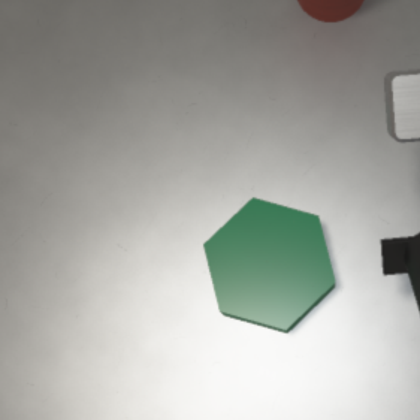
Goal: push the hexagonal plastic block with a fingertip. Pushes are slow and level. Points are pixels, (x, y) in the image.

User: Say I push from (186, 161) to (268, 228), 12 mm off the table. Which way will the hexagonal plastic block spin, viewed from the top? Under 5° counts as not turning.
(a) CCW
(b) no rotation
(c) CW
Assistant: c

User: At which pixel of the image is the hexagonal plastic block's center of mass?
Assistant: (270, 266)

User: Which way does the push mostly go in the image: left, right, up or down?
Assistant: right
